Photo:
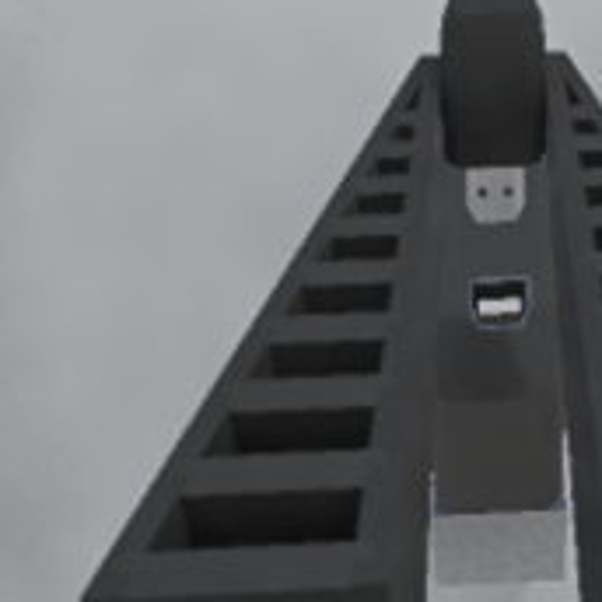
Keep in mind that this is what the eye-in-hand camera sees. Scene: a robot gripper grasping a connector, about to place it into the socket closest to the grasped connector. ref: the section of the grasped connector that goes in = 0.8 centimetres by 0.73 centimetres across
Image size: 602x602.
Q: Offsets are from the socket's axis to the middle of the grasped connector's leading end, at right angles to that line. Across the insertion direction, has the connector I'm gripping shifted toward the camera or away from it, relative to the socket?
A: It has shifted toward the camera.
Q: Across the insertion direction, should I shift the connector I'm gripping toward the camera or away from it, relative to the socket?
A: I should shift it away from the camera.
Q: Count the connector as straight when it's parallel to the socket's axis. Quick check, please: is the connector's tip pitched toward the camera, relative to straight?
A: No
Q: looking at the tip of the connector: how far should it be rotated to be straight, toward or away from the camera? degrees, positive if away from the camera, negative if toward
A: -2°
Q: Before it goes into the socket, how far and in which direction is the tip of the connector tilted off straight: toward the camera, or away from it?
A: 2° away from the camera
